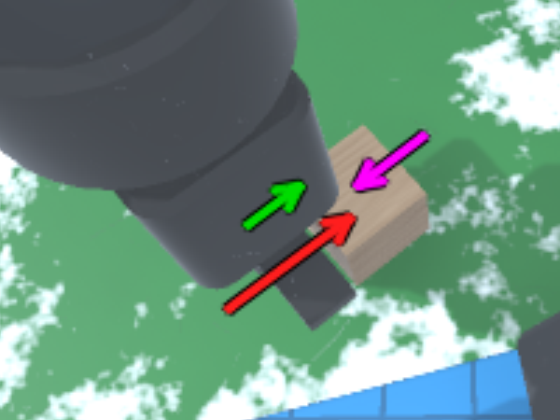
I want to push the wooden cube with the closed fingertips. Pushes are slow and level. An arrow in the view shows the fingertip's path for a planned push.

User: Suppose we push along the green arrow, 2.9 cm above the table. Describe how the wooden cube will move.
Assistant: It slides, and turns clockwise by about 10° (seen from above).
